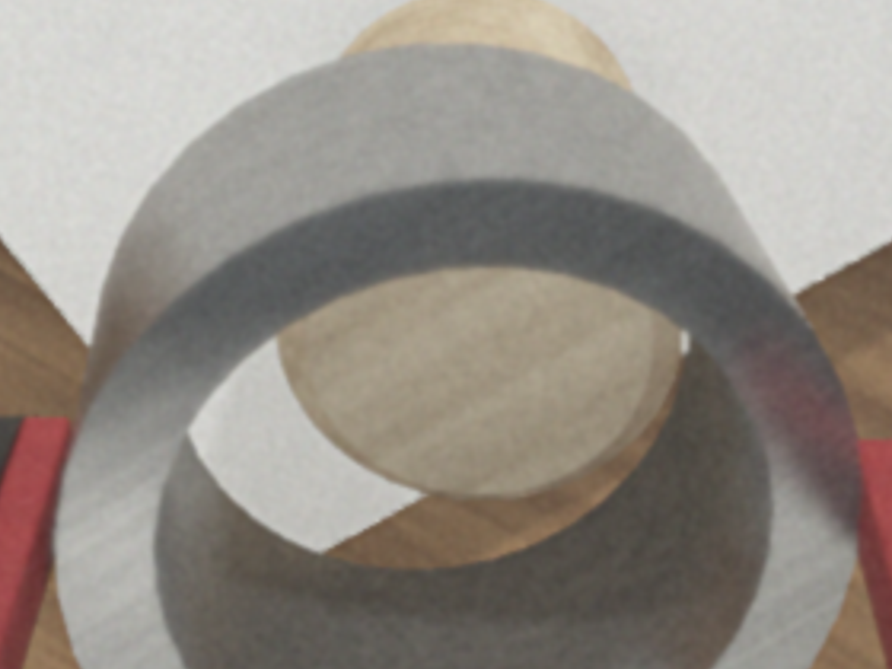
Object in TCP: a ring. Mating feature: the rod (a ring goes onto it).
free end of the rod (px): (478, 346)
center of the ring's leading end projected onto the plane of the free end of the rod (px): (435, 317)
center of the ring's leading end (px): (434, 352)

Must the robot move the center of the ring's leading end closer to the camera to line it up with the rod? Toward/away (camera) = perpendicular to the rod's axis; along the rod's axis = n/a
no

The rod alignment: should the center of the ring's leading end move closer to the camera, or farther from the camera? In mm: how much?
farther, 1.7 mm

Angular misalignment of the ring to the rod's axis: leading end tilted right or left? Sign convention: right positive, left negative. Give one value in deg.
-7.3
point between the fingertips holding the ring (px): (458, 453)
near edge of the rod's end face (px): (482, 189)

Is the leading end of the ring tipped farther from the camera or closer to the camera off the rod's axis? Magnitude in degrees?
farther, 0.1°
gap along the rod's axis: 3.4 mm
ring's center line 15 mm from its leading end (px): (468, 545)
